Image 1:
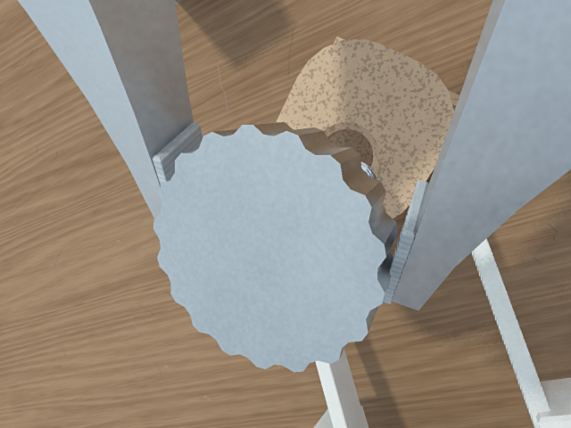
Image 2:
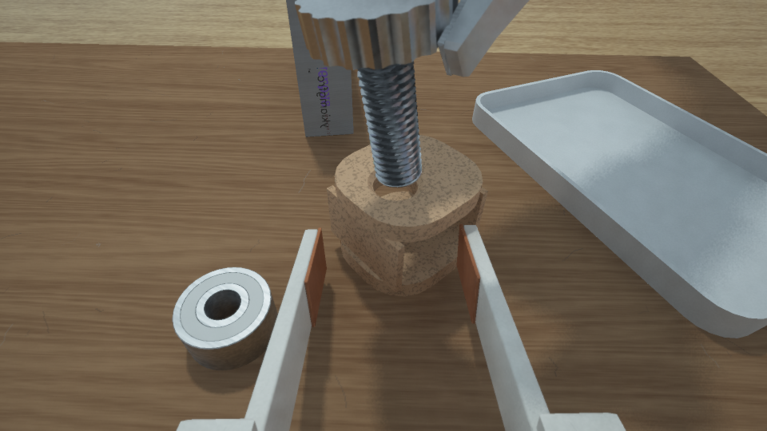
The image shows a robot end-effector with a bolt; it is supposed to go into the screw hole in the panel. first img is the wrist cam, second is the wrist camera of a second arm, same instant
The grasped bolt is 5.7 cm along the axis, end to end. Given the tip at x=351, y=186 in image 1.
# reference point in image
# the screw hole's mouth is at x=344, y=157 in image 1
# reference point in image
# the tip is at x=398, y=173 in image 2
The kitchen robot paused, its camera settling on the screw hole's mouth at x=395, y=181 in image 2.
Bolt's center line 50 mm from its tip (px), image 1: x=276, y=241
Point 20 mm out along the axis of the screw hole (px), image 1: x=333, y=159
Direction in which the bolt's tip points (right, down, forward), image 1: [0.40, -0.25, 0.88]
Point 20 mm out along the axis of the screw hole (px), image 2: x=397, y=135
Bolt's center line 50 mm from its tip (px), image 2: x=379, y=20
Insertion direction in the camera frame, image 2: [-0.01, 0.71, 0.70]
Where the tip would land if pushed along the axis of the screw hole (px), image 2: x=397, y=197
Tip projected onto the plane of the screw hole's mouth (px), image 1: x=355, y=182
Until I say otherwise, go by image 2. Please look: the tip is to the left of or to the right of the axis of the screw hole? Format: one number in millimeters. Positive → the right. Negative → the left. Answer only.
1
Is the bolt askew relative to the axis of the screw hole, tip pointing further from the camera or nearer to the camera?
Further
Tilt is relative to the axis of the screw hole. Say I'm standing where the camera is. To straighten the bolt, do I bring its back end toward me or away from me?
Away
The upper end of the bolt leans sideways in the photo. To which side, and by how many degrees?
Left, 8°
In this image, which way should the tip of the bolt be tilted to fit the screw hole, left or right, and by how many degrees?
Left, 8 degrees
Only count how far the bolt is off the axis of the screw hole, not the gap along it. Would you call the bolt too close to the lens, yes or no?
Yes
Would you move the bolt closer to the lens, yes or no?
No
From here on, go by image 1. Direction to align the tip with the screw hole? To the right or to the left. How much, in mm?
Left, 4 mm
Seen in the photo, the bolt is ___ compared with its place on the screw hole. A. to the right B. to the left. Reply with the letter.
A
